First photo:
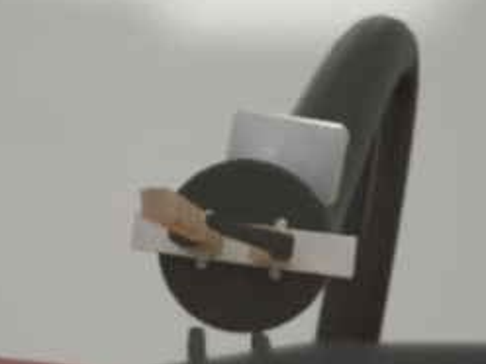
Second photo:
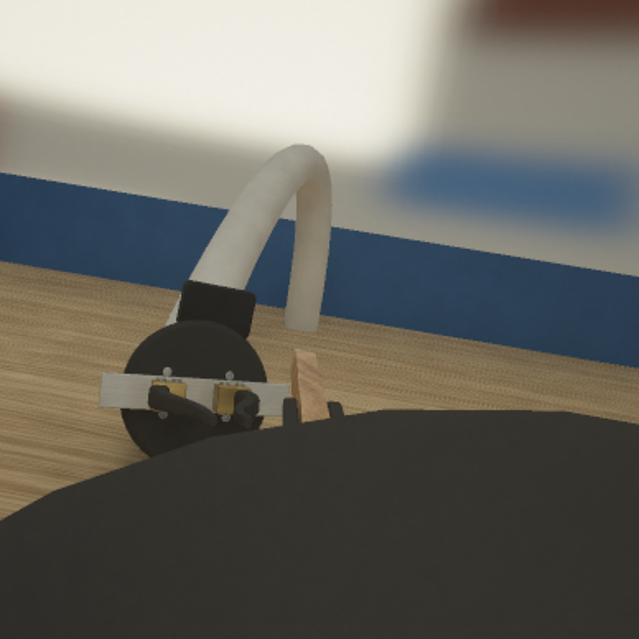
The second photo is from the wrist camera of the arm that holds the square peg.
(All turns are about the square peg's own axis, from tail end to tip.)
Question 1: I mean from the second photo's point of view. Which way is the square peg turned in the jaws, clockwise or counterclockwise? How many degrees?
Clockwise, 9°
